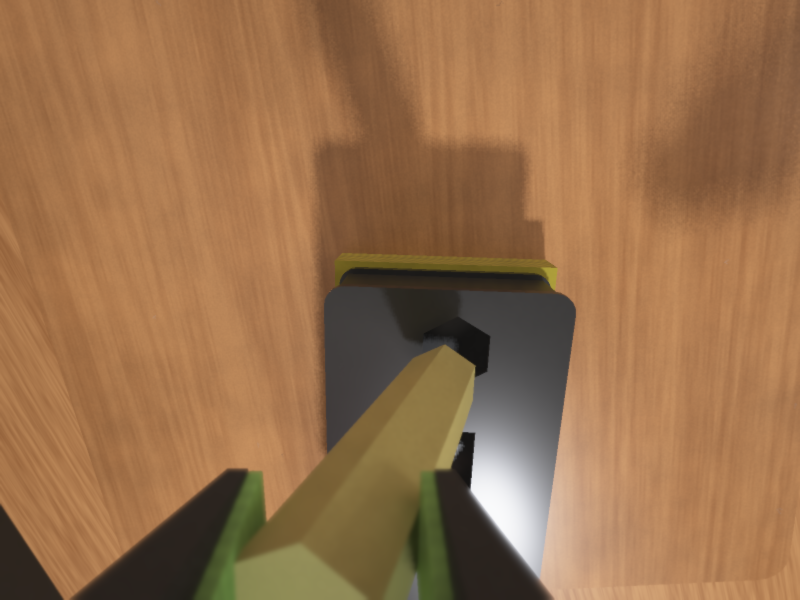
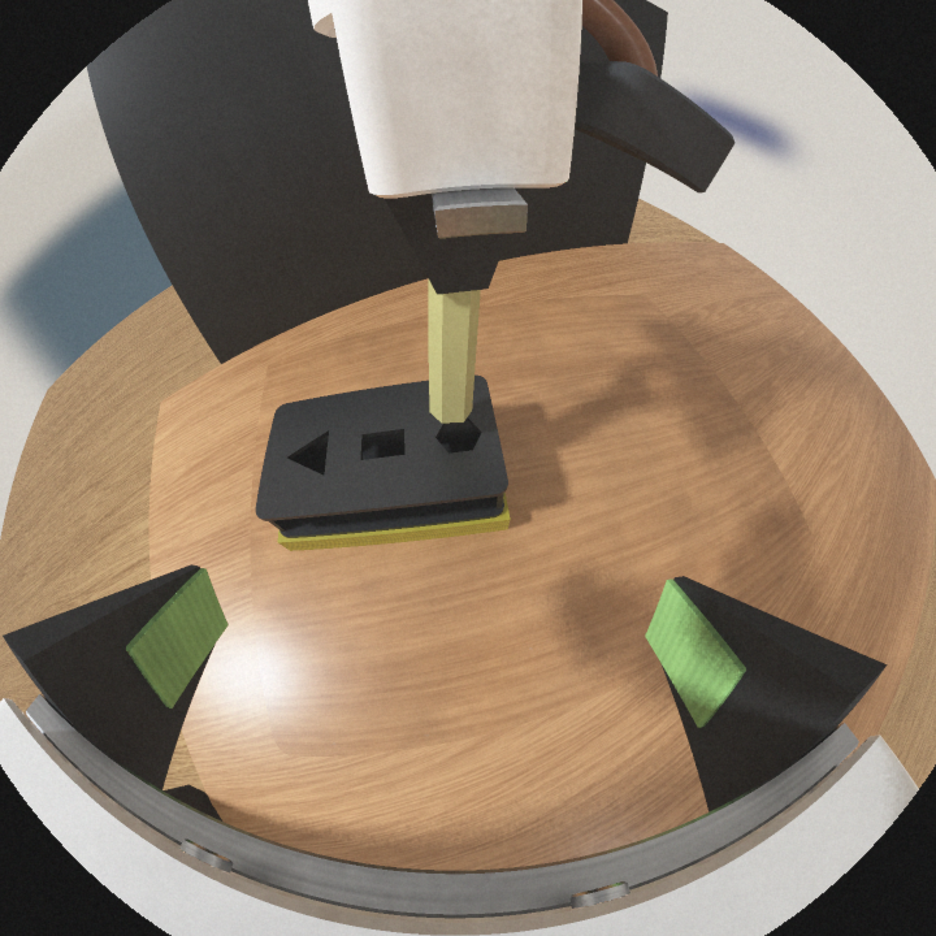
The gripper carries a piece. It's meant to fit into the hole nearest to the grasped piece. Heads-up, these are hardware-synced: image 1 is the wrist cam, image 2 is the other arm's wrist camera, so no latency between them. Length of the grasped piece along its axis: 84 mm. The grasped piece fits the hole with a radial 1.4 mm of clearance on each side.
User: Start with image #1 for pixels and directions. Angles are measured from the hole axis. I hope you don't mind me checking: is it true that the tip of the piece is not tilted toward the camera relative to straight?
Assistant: Yes

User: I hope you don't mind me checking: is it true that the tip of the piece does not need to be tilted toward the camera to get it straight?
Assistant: No

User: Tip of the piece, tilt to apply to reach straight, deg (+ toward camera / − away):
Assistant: 8°

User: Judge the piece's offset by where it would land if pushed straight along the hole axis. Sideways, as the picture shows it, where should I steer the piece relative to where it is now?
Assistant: Further right

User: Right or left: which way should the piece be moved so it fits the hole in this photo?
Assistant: right

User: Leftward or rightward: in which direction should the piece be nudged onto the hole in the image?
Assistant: Rightward

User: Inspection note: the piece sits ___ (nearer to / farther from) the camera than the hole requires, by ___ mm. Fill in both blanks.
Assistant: Farther from, 1.7 mm

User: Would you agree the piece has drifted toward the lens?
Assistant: No

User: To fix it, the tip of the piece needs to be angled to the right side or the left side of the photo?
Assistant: It needs to be angled to the left side.

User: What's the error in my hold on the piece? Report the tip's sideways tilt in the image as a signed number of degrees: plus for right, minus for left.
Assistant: 12°

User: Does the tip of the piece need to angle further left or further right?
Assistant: Further left
